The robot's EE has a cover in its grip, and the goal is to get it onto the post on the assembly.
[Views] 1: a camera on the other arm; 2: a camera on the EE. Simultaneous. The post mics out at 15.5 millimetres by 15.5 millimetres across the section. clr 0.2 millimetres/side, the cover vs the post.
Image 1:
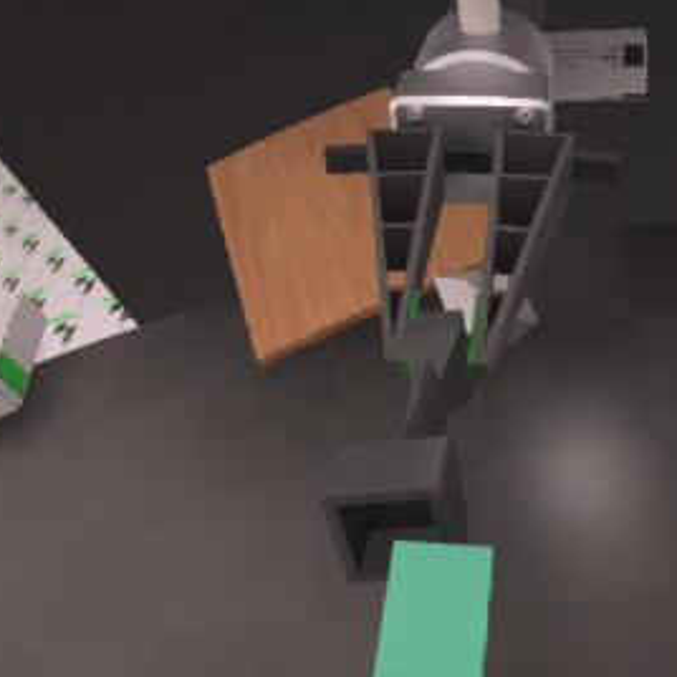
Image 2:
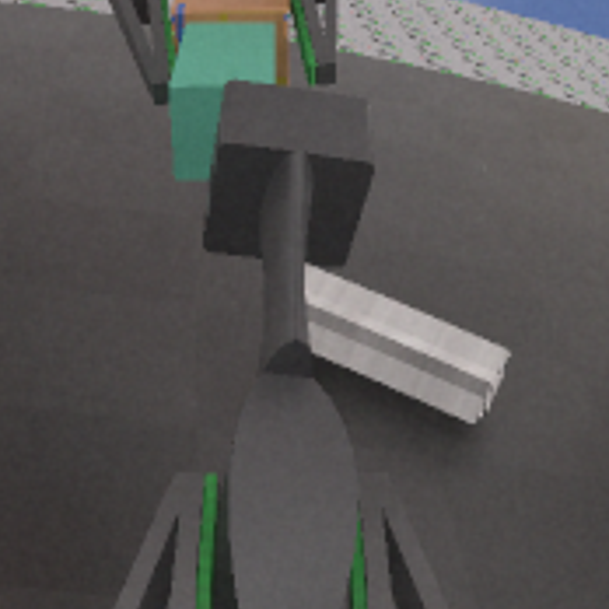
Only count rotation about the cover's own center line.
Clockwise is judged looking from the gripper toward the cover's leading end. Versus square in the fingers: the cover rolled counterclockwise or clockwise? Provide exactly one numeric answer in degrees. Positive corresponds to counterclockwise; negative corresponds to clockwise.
-10
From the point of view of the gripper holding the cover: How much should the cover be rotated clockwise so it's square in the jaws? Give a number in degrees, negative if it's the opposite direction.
-10
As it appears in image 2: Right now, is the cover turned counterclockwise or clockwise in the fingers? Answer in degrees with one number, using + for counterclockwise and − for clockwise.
-10
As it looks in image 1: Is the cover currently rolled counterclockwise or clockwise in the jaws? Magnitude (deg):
counterclockwise, 10°
